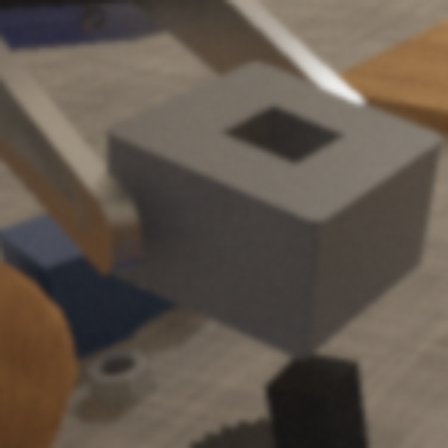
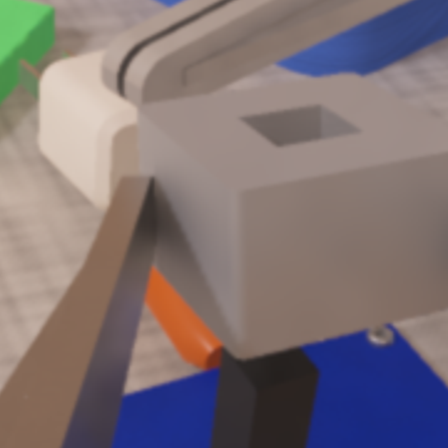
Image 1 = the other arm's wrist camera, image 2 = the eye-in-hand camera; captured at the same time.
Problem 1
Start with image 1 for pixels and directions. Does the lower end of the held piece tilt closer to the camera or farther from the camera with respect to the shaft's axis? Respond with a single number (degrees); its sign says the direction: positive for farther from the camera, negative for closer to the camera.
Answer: 7
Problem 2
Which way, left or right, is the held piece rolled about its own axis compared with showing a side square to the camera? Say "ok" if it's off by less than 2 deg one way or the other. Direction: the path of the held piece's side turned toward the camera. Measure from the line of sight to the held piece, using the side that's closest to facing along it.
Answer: Left
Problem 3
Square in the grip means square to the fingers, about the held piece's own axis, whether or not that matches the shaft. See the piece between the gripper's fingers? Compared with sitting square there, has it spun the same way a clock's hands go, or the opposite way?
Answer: It has spun the opposite way to a clock's hands, by 26°.
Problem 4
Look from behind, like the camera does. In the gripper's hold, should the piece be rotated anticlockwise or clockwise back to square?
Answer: It should be rotated clockwise by 26 degrees.
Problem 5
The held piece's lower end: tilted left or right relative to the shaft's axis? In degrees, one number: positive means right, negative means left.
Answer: -12
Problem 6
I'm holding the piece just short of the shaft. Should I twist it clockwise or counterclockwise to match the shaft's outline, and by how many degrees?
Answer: Counterclockwise, 5 degrees.
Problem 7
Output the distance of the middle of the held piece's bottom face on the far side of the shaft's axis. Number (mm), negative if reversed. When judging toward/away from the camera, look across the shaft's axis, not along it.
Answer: 2.3
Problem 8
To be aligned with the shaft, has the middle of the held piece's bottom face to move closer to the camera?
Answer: Yes
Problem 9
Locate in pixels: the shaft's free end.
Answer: (311, 373)
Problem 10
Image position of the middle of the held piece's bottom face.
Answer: (271, 266)
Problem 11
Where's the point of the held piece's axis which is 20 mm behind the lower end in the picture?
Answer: (284, 135)
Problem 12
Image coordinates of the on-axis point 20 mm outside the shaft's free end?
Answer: (293, 246)
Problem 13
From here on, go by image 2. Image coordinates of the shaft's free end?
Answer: (271, 357)
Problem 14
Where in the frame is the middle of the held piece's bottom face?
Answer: (300, 279)
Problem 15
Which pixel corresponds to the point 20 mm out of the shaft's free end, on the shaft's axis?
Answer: (289, 237)
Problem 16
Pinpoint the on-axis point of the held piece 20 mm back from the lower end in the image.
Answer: (300, 126)
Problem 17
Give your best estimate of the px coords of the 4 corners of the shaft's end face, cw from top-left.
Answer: (222, 344), (284, 327), (320, 371), (256, 390)
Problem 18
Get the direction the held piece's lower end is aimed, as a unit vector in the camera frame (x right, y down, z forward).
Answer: [0.00, 0.91, 0.41]
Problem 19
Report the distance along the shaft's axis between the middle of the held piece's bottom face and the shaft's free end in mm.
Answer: 16.4 mm
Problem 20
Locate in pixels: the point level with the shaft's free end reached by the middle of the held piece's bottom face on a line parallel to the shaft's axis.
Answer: (284, 376)
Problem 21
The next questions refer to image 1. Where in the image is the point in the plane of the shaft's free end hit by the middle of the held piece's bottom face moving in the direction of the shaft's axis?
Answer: (287, 368)
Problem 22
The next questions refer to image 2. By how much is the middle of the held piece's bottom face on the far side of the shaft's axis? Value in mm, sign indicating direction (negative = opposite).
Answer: -3.3
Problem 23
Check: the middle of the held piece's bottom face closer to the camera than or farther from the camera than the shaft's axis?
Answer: Closer
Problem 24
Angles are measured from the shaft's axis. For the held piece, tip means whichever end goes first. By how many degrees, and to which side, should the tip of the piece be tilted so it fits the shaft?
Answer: 8° to the left
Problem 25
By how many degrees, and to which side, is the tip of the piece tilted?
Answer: 8° to the right
